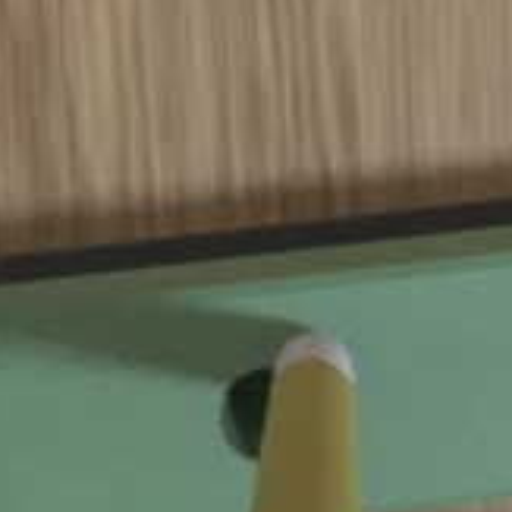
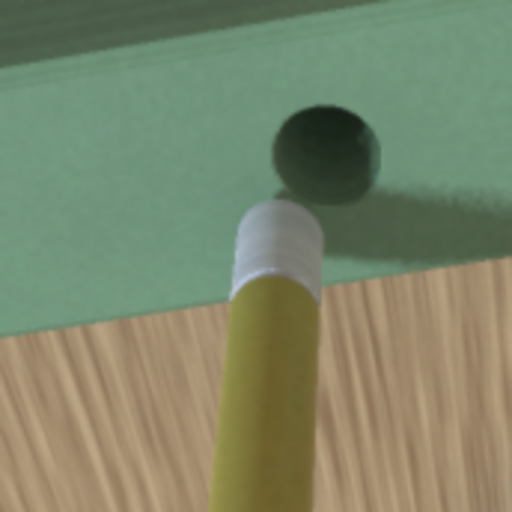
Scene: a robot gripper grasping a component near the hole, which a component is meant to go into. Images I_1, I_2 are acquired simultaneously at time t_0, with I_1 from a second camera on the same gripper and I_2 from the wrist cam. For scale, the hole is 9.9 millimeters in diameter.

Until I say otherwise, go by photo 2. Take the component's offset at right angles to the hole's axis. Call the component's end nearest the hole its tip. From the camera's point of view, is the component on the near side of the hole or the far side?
The far side.
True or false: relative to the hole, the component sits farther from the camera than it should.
True
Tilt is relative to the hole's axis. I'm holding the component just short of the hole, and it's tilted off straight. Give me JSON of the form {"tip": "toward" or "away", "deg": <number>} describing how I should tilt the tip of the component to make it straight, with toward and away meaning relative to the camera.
{"tip": "toward", "deg": 2}
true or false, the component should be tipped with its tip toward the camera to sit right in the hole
true
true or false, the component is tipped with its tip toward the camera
false
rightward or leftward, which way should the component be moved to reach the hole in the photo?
rightward
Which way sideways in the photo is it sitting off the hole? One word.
left
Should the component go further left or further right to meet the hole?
right
